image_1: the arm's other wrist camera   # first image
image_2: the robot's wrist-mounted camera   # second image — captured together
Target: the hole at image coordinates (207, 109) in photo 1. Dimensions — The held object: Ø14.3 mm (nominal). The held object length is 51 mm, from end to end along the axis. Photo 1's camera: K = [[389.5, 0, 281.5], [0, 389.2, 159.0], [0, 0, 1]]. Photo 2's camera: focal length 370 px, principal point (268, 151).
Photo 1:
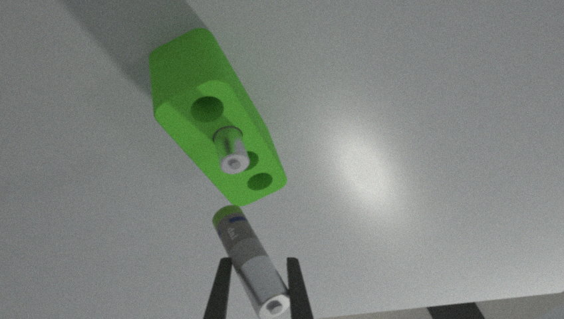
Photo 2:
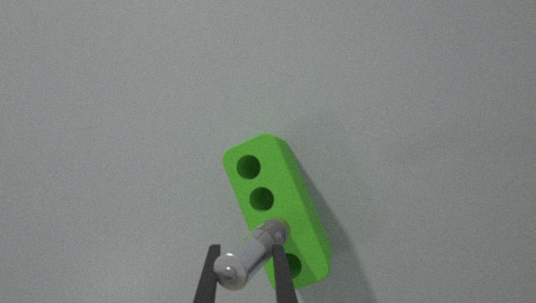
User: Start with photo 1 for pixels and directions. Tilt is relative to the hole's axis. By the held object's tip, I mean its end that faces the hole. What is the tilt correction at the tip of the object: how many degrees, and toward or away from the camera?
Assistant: 8° toward the camera

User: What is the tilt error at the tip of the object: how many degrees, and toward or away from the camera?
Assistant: 8° away from the camera

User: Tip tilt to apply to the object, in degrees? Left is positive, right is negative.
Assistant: -11°

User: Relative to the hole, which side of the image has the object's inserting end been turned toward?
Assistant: Left

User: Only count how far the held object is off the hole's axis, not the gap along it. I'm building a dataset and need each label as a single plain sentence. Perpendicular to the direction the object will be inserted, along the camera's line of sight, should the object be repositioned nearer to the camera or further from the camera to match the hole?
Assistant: It should be repositioned nearer to the camera.

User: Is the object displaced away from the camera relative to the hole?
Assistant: Yes
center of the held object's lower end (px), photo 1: (227, 216)
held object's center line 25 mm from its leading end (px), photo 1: (248, 256)
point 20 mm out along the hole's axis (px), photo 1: (214, 138)
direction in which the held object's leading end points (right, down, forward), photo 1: [-0.44, -0.54, 0.71]
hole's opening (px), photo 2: (288, 266)
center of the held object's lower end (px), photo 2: (277, 229)
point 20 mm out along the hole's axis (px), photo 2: (283, 275)
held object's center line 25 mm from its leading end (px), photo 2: (256, 248)
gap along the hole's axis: 42 mm
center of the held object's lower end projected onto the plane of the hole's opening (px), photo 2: (288, 217)
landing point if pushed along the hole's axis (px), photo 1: (212, 153)
